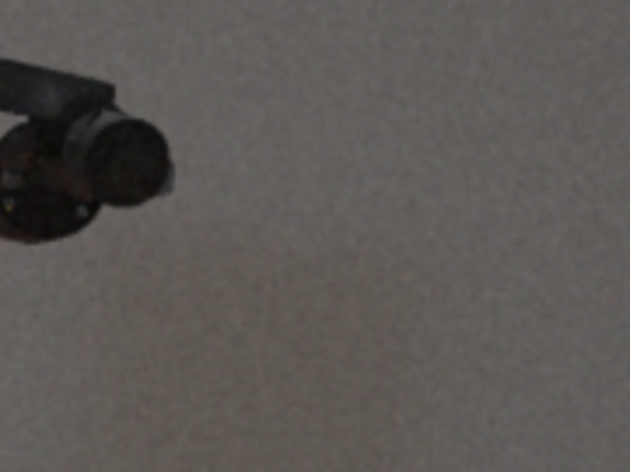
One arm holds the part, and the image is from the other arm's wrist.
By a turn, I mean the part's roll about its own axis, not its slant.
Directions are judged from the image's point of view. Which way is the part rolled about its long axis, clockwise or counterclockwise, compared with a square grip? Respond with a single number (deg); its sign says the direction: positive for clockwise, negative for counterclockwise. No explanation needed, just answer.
+31

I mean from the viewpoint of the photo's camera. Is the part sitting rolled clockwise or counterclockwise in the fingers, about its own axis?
clockwise
